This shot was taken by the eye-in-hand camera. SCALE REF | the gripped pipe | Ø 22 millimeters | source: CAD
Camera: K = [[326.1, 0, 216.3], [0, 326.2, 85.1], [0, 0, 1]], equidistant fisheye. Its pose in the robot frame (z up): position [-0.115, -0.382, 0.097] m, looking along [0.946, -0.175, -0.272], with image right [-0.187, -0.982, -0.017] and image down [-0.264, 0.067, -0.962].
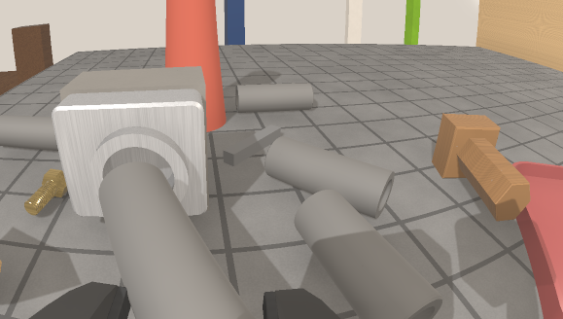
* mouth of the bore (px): (138, 179)

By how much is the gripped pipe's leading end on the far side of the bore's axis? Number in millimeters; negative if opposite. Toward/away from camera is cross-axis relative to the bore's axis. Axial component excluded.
-3

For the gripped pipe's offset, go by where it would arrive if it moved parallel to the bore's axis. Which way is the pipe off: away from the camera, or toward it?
toward
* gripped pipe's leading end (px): (133, 191)

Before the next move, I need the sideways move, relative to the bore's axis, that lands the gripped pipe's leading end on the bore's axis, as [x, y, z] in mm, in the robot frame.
[0.0, 0.3, -2.9]
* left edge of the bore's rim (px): (102, 170)
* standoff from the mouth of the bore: 12 mm
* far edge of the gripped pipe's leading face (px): (128, 218)

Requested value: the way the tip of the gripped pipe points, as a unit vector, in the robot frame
[0.96, 0.26, 0.09]
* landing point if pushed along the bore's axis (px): (138, 172)
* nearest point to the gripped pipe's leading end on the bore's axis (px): (133, 199)
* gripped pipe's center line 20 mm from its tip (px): (152, 235)
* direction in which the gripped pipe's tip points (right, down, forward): [-0.44, -0.32, 0.84]
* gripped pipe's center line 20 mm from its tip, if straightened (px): (124, 234)

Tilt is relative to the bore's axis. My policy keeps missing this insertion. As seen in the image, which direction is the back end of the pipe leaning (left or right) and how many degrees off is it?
Right, 21 degrees

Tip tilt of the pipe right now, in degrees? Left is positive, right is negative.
+21°
